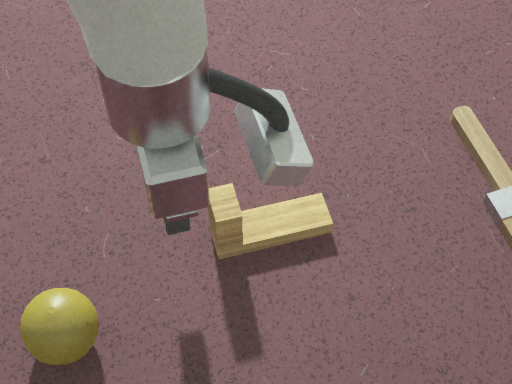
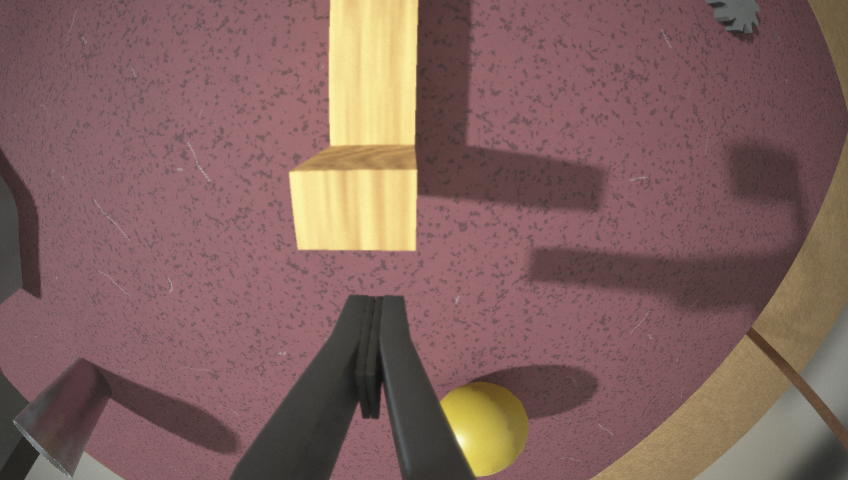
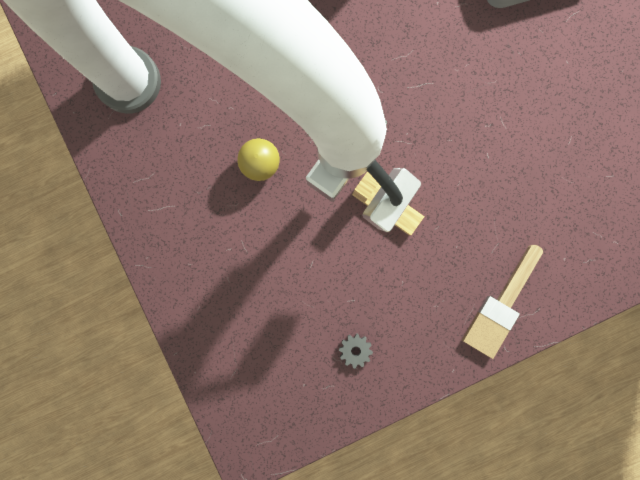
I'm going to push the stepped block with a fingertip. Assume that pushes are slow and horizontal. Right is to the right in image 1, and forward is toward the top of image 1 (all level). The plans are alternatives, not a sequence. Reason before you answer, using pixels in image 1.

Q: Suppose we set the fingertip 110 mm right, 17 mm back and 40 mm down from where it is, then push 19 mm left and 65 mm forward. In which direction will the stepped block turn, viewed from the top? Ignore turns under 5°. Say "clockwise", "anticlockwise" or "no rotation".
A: Center of mass: [253, 222]
Path: [316, 268] to [290, 199]
Looking along the push, its line passes 38 mm right of the center of mass.
Pushing on the right turns it counterclockwise.
Answer: anticlockwise

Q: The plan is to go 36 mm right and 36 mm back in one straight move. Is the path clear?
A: Path of the gripper's tip: [176, 223] to [223, 265]
Height above the table: 52 mm to 52 mm
Nothing is in the way.
Answer: Yes.
